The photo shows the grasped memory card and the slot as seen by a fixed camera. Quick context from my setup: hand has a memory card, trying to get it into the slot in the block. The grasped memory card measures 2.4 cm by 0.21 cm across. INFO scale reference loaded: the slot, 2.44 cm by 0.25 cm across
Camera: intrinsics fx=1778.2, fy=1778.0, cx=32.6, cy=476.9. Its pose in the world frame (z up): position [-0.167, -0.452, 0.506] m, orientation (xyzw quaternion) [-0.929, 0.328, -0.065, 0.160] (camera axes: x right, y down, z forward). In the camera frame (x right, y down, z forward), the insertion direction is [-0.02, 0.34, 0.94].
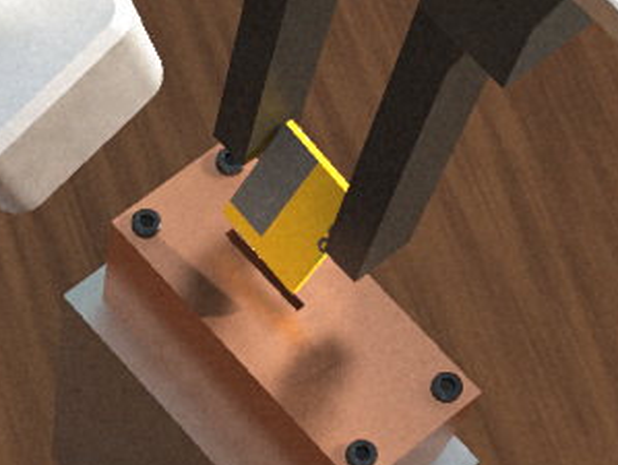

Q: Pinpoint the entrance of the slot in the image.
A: [264, 269]
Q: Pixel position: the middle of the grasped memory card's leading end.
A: [259, 251]
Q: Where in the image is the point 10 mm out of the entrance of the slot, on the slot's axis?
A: [270, 248]
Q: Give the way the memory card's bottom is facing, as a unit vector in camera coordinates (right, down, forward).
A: [-0.32, 0.45, 0.84]
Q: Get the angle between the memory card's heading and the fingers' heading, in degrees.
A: 18°
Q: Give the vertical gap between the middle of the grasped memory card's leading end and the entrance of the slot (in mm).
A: 7.2 mm
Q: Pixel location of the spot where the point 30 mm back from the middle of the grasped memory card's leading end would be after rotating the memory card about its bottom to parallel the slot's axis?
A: [279, 183]
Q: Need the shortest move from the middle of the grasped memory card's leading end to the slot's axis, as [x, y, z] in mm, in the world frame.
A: [1.2, -1.9, 0.0]
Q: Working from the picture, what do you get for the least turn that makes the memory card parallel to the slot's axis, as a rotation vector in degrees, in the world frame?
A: [-5, -19, 0]
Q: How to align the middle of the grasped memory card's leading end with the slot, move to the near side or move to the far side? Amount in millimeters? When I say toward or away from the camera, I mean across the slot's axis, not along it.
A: near side, 0.1 mm
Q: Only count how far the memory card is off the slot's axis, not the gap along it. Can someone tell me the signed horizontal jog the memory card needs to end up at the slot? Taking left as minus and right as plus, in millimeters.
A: +2.2 mm
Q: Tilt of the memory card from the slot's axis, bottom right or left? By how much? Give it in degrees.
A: left, 14°
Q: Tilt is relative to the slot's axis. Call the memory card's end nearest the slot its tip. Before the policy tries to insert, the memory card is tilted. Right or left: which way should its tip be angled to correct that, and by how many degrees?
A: Right, 14 degrees
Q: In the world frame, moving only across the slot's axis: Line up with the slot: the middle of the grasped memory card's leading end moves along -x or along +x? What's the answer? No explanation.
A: +x
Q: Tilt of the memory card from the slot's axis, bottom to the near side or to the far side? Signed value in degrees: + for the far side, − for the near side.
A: -13
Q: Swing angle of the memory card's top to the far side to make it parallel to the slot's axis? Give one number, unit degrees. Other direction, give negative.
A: -13
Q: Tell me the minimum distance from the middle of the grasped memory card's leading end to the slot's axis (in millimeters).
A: 2.2 mm
